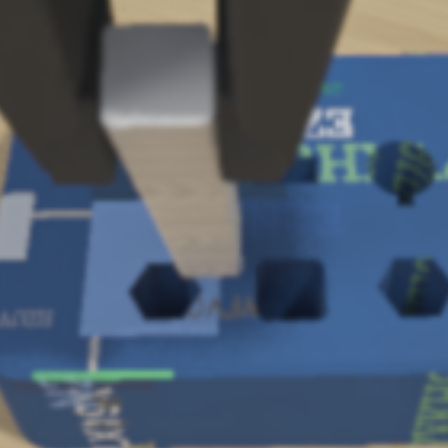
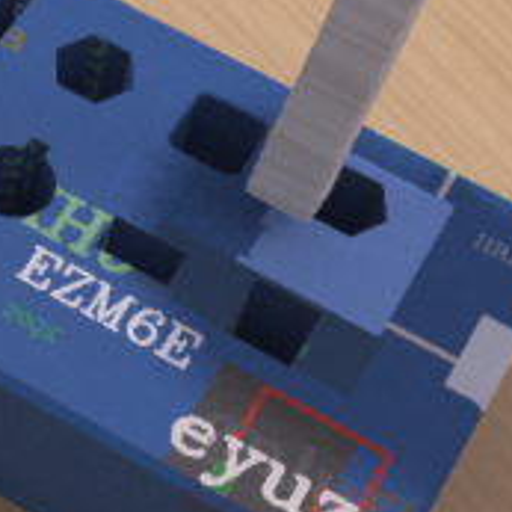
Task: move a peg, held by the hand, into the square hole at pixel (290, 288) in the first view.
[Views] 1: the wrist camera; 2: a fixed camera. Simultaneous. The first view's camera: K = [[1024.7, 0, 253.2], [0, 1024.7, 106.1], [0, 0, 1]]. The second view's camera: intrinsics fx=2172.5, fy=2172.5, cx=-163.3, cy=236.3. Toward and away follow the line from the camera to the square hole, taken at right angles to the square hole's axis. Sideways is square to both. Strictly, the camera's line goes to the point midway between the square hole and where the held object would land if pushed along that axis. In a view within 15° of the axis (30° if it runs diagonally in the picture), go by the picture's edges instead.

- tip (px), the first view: (210, 246)
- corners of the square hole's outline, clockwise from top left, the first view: (255, 259), (323, 258), (327, 319), (256, 320)
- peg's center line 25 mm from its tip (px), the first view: (201, 215)
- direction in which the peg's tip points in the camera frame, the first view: [0.02, 0.33, 0.95]
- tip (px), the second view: (287, 190)
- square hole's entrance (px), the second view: (219, 133)
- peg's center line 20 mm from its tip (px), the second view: (335, 91)
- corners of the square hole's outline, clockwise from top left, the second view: (202, 89), (271, 125), (236, 179), (166, 142)
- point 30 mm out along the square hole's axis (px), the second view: (256, 20)
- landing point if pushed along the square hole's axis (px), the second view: (281, 205)
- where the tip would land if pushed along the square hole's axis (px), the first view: (211, 258)

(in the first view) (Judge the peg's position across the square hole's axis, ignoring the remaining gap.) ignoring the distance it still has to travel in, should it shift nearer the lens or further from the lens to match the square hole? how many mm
nearer the lens, 7.0 mm

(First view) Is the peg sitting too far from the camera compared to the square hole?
Yes

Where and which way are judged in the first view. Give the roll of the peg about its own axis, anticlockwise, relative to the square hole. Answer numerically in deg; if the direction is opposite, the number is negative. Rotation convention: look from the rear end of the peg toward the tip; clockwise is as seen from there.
0

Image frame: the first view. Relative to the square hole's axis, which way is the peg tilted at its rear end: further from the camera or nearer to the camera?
nearer

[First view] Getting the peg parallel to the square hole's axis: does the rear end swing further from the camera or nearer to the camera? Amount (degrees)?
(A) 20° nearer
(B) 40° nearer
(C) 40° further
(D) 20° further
D

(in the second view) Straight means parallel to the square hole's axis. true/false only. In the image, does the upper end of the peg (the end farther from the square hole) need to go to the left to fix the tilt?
true

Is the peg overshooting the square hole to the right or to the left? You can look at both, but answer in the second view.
right

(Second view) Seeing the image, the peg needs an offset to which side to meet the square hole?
The left
